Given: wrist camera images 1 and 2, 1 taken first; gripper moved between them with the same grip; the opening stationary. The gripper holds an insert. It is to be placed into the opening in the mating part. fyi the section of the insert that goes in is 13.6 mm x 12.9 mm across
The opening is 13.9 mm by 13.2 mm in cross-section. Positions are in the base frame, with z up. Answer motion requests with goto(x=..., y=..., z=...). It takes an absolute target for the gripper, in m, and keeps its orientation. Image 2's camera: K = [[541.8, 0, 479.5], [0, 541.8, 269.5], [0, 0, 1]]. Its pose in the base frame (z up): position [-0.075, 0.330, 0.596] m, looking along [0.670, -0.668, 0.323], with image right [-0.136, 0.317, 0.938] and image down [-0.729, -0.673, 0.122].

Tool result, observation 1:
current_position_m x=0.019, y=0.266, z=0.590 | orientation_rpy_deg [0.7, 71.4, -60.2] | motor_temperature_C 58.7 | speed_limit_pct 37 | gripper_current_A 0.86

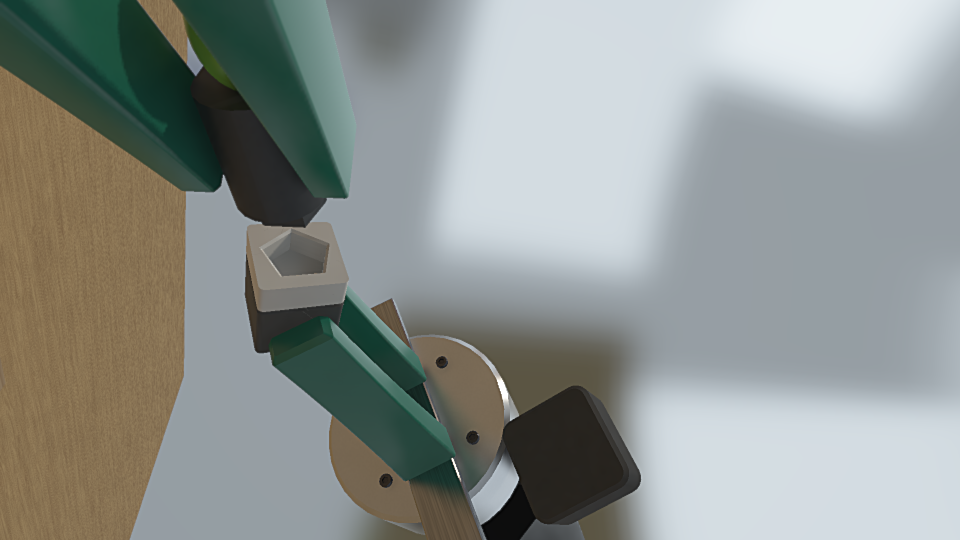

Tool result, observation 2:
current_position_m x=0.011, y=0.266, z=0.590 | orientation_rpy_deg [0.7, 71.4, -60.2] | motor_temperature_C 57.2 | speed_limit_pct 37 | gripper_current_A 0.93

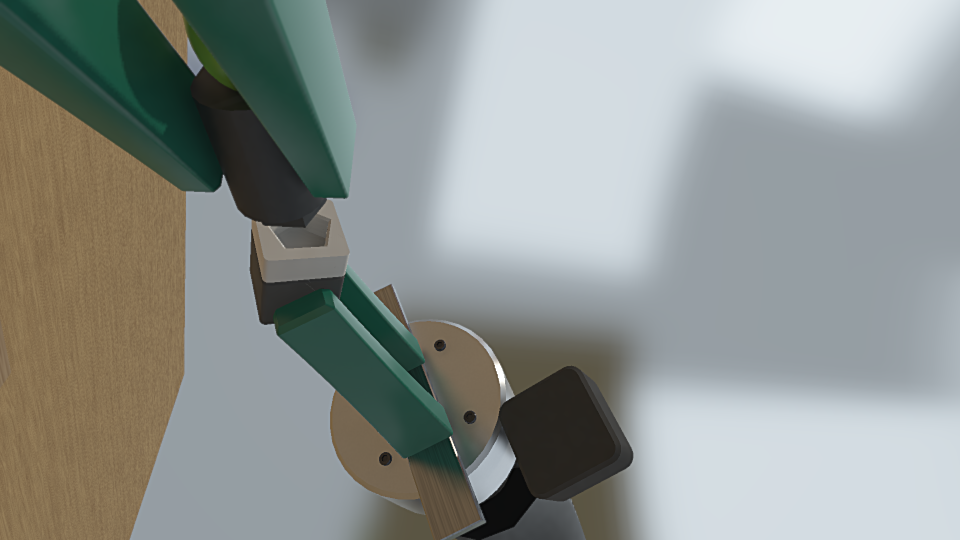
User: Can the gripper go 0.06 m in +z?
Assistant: goto(x=0.011, y=0.266, z=0.650)
